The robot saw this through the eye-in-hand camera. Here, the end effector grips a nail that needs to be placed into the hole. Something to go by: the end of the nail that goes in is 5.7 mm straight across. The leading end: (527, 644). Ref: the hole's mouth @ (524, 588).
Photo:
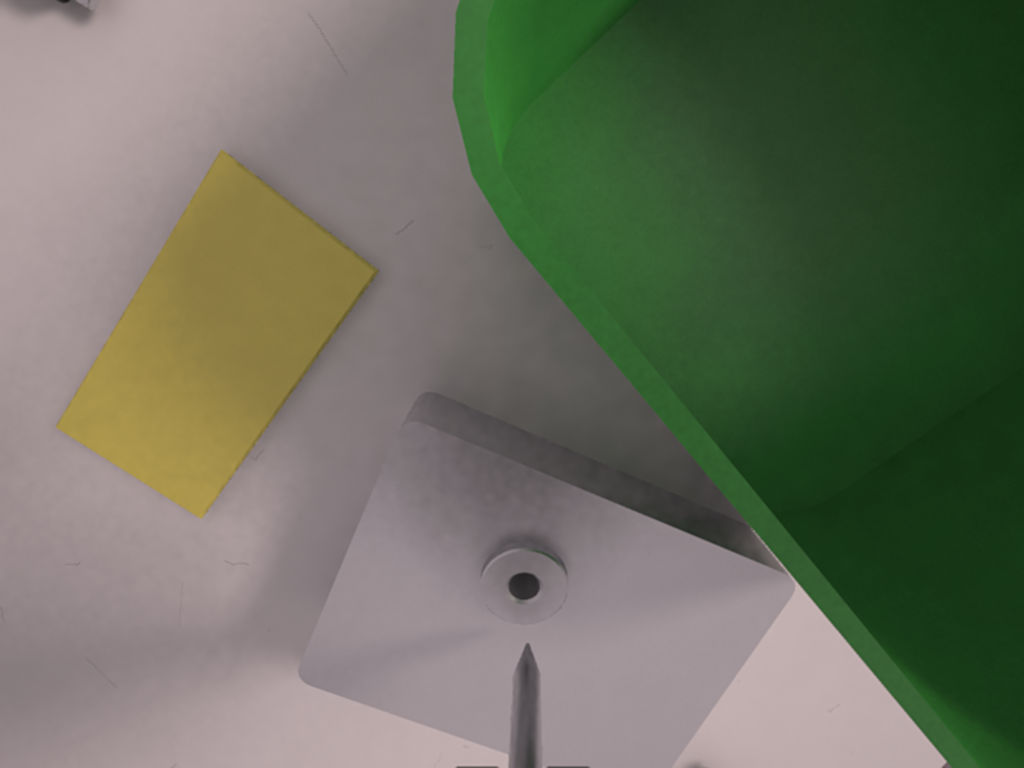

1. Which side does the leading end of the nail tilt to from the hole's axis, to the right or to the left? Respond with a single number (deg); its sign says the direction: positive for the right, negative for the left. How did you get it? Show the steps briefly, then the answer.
Leading end at (527, 644)
20 mm back along its center line: (526, 730)
If it were straight, that would be at (531, 730)
The difference has a component of 5.1 px to the left
At about 5.69 px/mm, that's 5.1 / 5.69 = 0.9 mm
Its tail end leans asin(0.9 / 20) = 3° that way, so its leading end points to the right
Final answer: 3
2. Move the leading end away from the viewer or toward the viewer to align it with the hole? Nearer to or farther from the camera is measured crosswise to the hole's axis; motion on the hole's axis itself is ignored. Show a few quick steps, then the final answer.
Leading end at (527, 644), hole at (524, 588)
Gap along the axis ≈ 3.7 mm
Pushed straight in, it lands at (527, 631)
Its miss has a component of 43.5 px away from the viewer
Scale that way ≈ 3.9 px/mm
Offset = 43.5 / 3.9 = 11.2 mm
Final answer: Toward
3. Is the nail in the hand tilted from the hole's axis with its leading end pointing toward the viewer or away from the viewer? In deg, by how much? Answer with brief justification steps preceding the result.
If it were straight, the nail would be seen about 42° from end-on
It's seen about 43° from end-on
Its tail end leans 43 - 42 = 1° away from the viewer, so its leading end points toward the viewer
Final answer: Toward, 1 deg
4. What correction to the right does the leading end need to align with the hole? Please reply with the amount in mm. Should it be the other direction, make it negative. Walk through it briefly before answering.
Leading end at (527, 644), hole at (524, 588)
Gap along the axis ≈ 3.7 mm
Pushed straight in, it lands at (527, 631)
Its miss has a component of 1.4 px to the right
Scale that way ≈ 4.63 px/mm
Offset = 1.4 / 4.63 = 0.3 mm
Final answer: -0.3
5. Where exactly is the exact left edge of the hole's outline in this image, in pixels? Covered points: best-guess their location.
(508, 588)
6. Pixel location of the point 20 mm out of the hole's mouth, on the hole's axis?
(526, 661)
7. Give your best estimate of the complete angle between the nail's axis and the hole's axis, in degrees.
3 deg
